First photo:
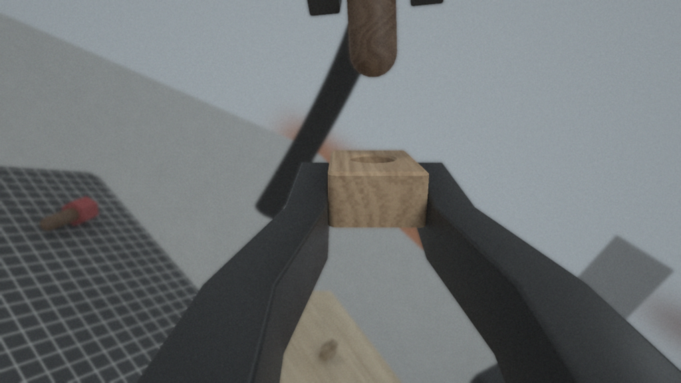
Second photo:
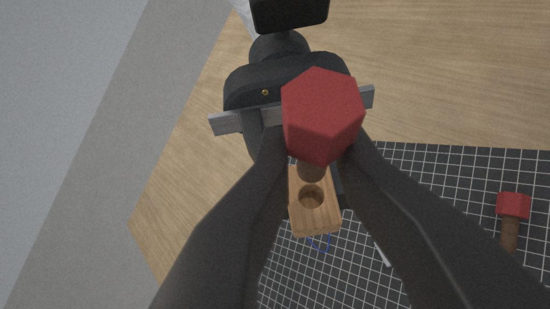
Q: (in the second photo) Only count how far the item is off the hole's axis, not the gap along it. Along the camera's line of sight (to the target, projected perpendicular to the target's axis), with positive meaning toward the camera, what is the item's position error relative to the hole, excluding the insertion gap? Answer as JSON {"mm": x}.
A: {"mm": -3.1}
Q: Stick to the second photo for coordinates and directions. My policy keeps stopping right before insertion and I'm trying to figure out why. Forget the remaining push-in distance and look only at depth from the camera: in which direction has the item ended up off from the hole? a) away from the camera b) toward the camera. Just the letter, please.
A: a
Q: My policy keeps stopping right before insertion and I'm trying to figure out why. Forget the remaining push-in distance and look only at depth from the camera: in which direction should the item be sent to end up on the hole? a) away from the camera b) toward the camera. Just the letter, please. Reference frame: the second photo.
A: b
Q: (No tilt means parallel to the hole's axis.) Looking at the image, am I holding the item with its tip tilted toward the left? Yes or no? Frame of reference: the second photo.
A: Yes
